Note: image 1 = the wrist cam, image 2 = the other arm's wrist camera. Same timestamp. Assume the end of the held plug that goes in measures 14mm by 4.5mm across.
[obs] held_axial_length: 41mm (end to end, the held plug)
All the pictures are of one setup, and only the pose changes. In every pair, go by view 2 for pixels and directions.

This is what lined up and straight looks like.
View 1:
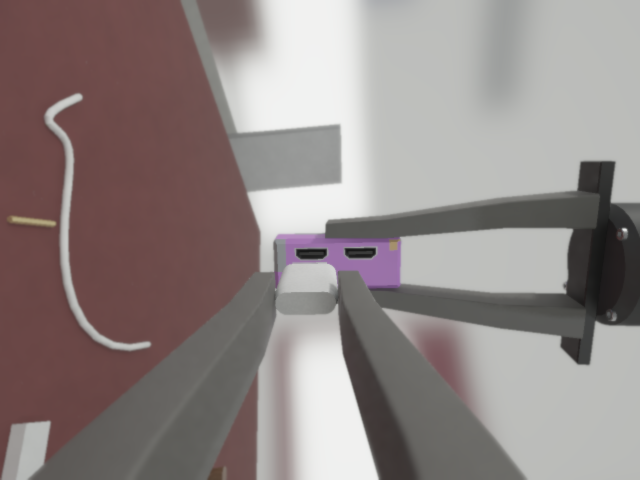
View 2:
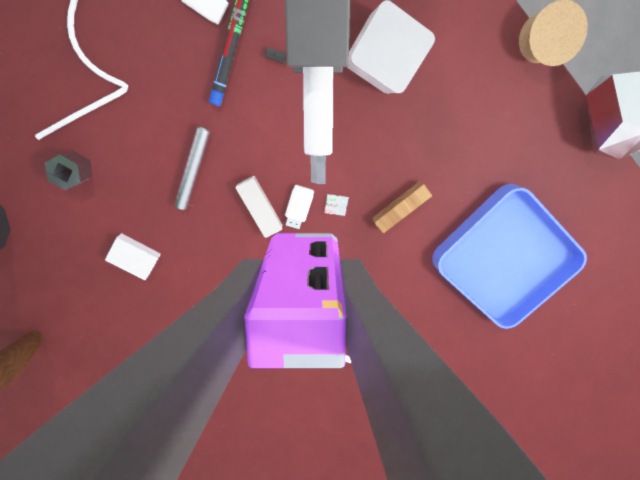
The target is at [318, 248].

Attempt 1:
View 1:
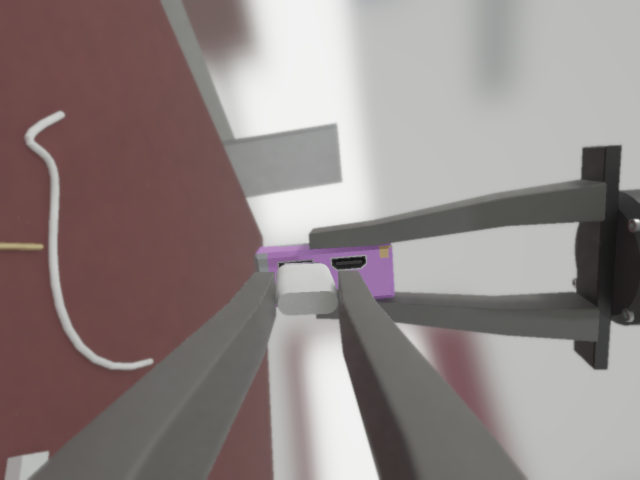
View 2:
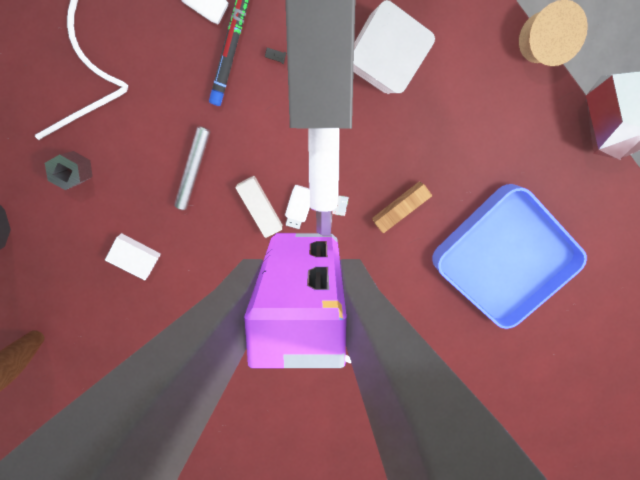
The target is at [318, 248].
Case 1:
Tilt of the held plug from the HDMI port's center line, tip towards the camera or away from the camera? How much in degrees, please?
6° away
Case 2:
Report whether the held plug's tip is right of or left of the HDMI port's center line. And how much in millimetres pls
2 mm right
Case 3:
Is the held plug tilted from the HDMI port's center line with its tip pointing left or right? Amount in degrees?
0°
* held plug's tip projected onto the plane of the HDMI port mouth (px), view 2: [324, 252]

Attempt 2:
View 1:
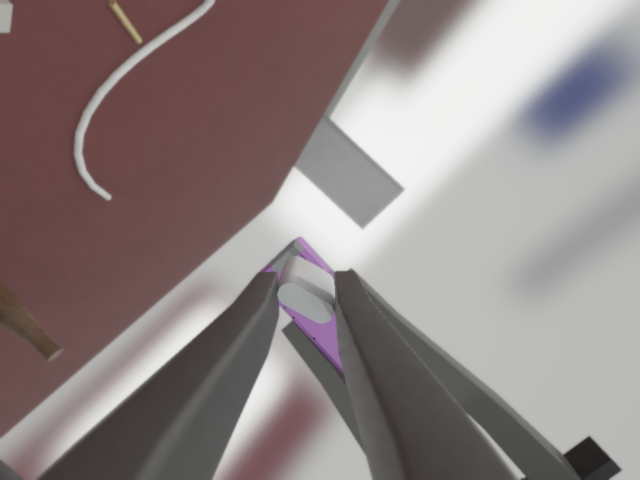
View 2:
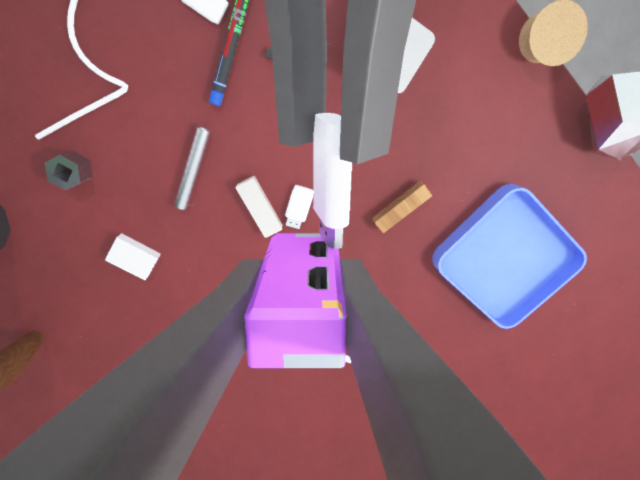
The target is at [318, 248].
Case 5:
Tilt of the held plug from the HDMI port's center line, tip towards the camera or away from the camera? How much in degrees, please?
8° away
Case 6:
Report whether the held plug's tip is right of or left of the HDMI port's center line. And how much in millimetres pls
4 mm right
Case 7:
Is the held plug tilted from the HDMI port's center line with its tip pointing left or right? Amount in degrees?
1° left
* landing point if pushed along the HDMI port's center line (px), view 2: [329, 243]

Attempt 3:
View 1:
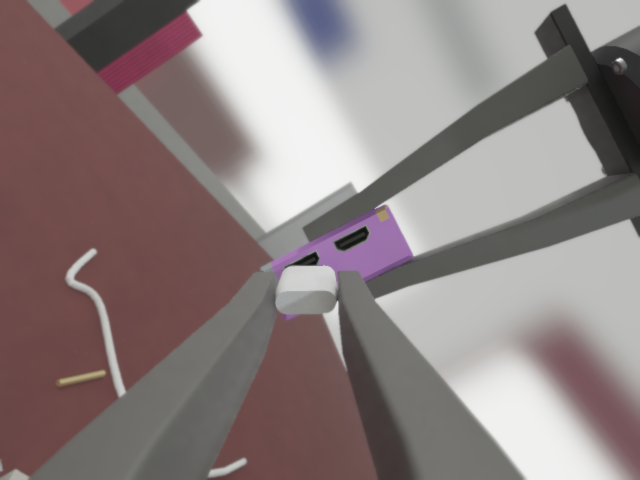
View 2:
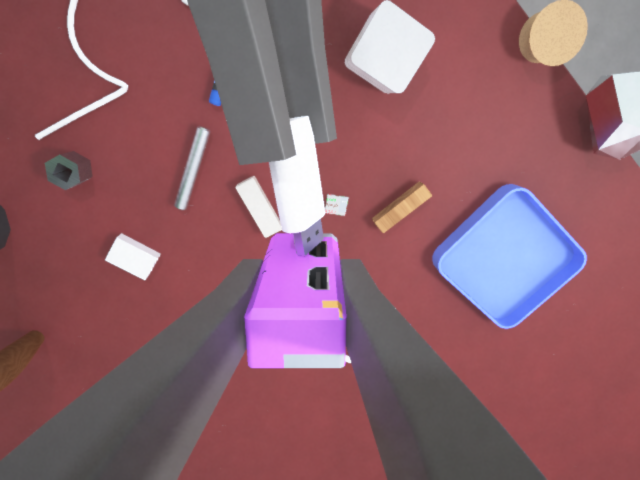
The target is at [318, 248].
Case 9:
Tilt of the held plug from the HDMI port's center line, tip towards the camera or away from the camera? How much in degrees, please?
1° away
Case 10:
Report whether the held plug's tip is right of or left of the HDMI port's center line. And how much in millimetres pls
3 mm left
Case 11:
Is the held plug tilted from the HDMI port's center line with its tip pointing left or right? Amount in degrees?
9° right
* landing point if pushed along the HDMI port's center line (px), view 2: [309, 250]

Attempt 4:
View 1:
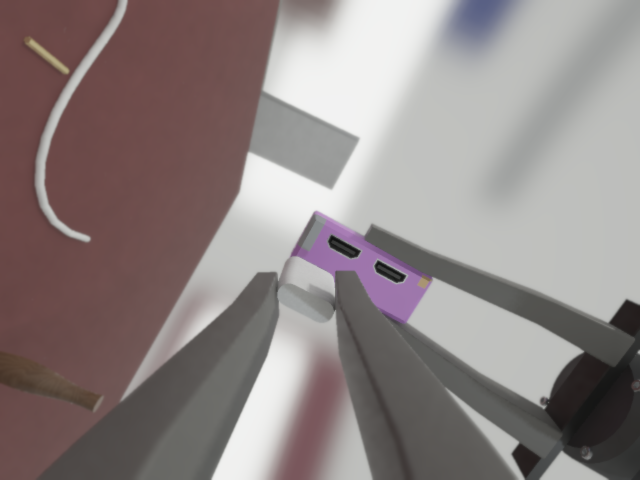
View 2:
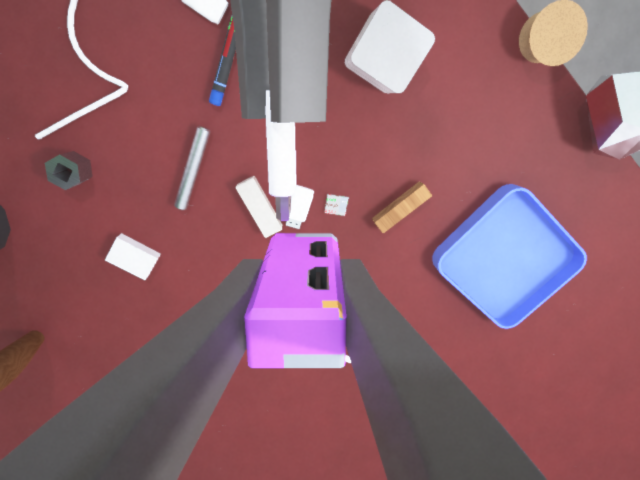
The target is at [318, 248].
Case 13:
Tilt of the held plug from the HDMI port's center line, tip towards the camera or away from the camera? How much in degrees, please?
0°
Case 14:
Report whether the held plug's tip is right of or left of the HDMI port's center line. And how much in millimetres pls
12 mm left
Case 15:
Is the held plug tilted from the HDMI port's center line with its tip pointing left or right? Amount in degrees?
0°
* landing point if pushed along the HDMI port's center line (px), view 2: [284, 239]

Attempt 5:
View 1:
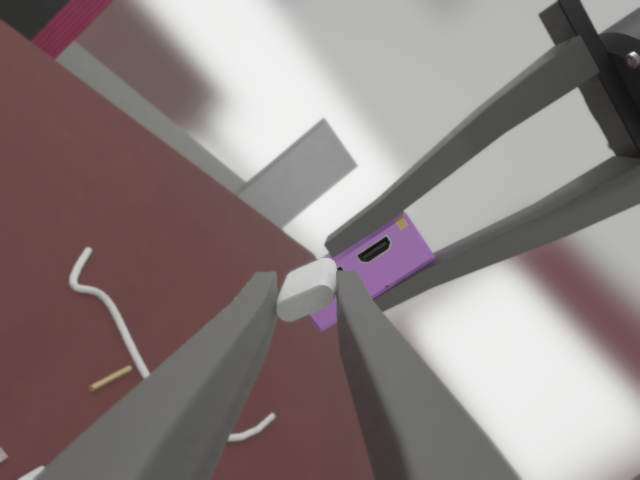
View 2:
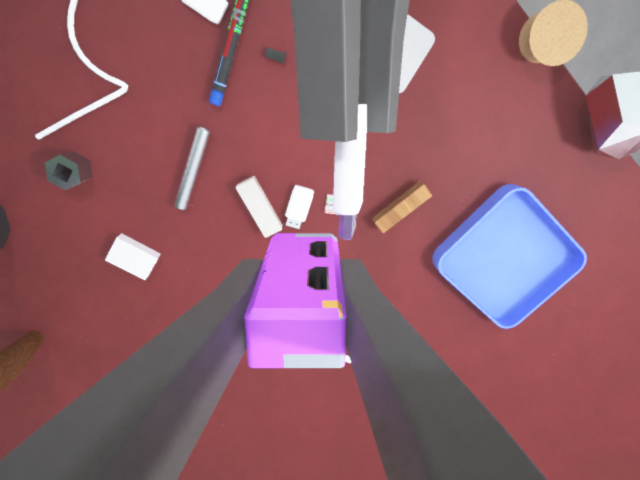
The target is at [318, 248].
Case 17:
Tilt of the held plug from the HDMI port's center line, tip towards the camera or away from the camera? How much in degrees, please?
0°
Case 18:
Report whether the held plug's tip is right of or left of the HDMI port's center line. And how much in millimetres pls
10 mm right
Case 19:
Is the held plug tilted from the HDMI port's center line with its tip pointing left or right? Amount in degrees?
1° left
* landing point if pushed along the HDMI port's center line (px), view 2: [346, 247]
